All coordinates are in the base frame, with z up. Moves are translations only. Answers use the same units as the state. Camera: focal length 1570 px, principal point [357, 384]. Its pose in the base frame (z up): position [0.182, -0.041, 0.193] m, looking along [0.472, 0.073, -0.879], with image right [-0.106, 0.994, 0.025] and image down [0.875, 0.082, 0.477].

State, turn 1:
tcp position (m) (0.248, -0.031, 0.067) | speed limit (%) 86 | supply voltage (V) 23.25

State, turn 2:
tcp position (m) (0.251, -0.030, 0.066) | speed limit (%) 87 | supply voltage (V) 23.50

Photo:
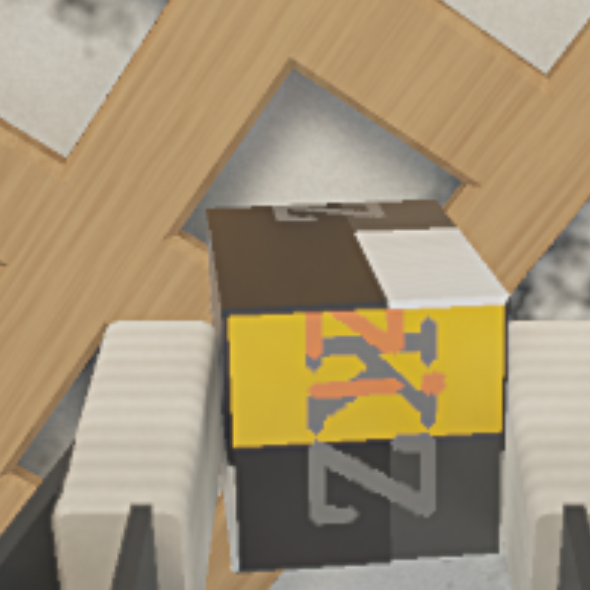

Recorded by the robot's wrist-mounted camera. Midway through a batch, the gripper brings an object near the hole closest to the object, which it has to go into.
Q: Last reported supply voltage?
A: 23.50 V

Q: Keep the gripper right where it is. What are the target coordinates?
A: (0.251, -0.030, 0.066)

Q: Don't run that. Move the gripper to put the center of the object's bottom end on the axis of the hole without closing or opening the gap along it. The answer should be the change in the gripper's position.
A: (0.001, 0.000, 0.000)

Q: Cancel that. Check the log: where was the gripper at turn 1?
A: (0.248, -0.031, 0.067)
